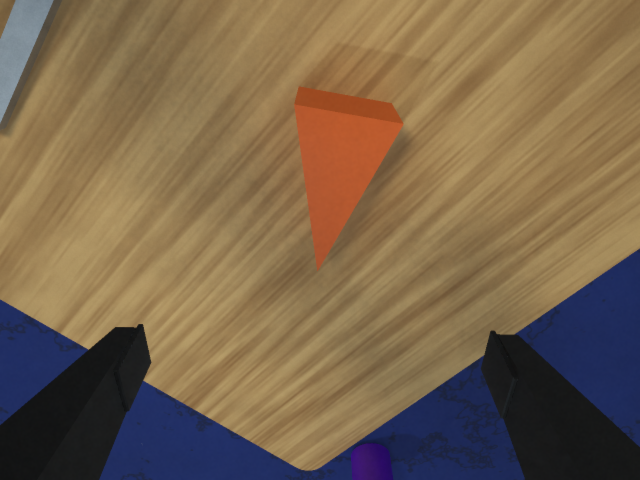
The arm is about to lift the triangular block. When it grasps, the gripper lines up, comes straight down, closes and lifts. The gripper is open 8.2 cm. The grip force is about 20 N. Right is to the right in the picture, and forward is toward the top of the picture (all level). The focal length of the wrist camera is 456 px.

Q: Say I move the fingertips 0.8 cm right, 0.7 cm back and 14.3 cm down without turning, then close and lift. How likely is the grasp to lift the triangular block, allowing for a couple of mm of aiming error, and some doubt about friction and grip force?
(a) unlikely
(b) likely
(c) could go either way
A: b

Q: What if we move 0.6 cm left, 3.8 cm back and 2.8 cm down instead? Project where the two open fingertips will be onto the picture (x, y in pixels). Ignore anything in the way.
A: (178, 373) and (421, 378)

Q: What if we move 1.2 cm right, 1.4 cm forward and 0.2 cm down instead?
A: (191, 290) and (544, 296)

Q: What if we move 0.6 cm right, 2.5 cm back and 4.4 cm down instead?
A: (218, 312) and (450, 317)

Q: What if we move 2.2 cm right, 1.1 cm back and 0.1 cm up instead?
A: (239, 379) and (564, 385)
